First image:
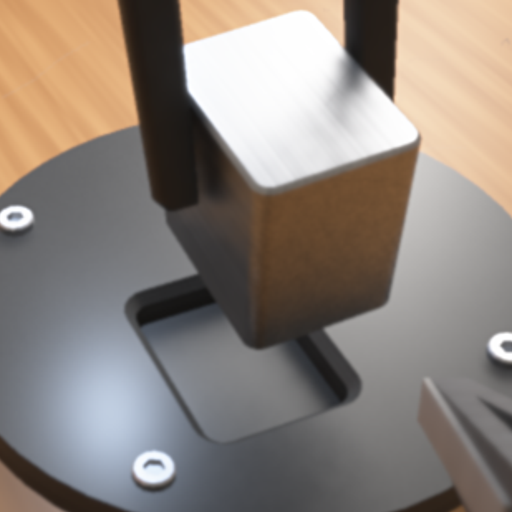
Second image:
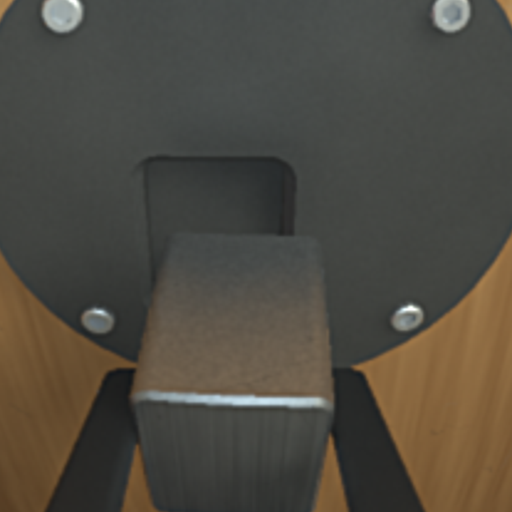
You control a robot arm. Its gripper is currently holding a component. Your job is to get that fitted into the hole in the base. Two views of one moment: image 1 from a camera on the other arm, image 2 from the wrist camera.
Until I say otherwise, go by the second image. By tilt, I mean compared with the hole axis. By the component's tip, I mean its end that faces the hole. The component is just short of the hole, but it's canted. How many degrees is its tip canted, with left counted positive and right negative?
-3°
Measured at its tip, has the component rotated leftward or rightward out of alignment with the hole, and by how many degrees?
Rightward, 3°
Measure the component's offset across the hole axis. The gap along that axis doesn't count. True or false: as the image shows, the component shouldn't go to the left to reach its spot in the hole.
False
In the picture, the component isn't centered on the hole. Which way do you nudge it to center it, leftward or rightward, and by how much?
Leftward, 5.0 mm
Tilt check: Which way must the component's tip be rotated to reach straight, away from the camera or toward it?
The tip must be rotated 4° away from the camera.
